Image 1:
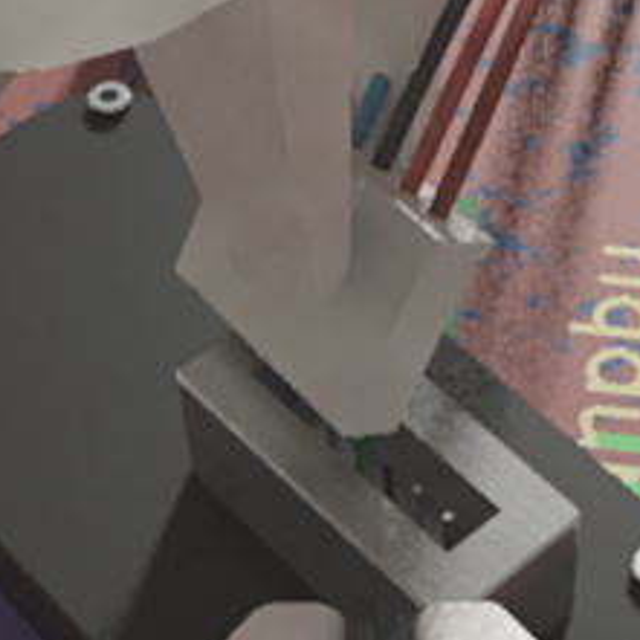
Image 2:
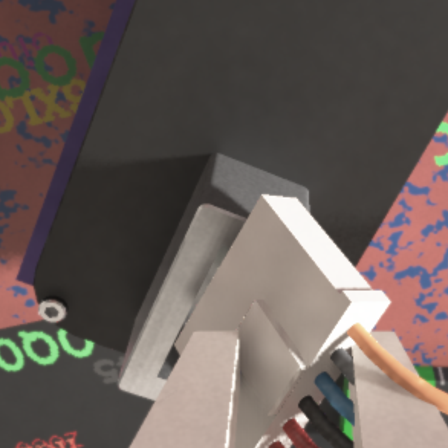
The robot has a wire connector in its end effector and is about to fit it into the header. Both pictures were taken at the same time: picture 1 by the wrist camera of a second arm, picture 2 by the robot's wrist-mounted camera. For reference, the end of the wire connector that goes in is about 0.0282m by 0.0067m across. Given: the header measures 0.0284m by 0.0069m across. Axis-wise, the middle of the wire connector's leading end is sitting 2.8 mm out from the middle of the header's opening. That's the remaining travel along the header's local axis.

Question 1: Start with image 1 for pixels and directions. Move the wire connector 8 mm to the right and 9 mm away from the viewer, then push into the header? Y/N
No. That move goes the wrong way. Swing the wire connector's rear end 26° to the left and 23° toward the viewer, pivoting on its leading end. Roll it 5° anticlockwise, as seen from its rear end. Shift the wire connector 8 mm to the right and 9 mm toward the viewer. Then slide it straight in.
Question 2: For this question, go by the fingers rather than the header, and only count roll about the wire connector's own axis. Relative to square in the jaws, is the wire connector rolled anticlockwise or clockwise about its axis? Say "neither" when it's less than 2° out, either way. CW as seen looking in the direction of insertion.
Clockwise
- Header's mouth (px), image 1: (372, 439)
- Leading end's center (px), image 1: (280, 350)
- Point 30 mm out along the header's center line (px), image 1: (360, 228)
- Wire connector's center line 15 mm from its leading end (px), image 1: (338, 218)
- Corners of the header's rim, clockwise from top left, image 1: (248, 372), (302, 334), (502, 510), (447, 553)
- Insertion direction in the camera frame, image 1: [0.03, 0.65, 0.76]
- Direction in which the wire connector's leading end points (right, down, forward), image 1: [-0.38, 0.84, 0.39]
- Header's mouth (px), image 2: (208, 321)
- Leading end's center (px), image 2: (233, 271)
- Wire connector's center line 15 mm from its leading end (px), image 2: (285, 348)
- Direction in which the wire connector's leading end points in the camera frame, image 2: [-0.51, -0.55, 0.66]
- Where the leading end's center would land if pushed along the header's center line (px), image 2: (234, 260)
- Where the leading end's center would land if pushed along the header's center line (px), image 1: (282, 368)
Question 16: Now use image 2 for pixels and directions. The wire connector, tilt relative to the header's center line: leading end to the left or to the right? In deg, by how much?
33° left
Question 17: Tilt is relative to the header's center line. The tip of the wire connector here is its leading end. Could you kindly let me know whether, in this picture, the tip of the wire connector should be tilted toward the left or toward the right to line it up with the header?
The tip should be tilted toward the right.
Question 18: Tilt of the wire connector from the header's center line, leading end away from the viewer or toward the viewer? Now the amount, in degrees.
9° toward
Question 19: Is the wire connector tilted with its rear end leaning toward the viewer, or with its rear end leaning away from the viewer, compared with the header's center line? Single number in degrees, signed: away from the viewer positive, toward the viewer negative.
+9
